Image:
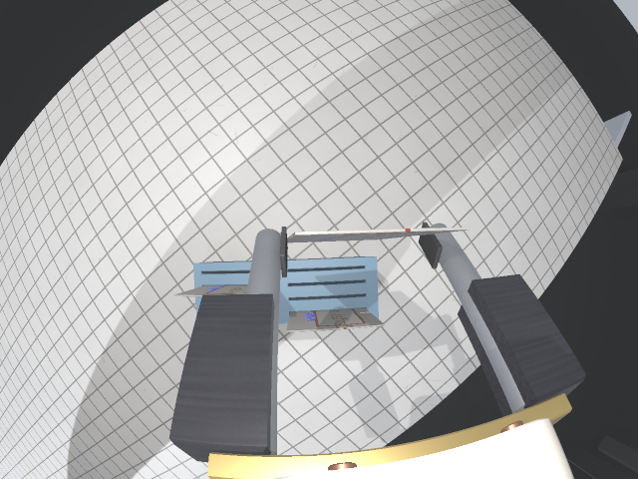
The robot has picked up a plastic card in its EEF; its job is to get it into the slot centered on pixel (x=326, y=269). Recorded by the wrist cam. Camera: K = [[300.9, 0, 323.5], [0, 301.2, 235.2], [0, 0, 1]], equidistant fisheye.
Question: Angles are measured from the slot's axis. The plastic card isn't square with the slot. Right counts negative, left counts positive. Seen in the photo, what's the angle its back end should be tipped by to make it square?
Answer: 6°
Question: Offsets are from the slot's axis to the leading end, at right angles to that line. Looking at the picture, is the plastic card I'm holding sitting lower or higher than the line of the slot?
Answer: higher
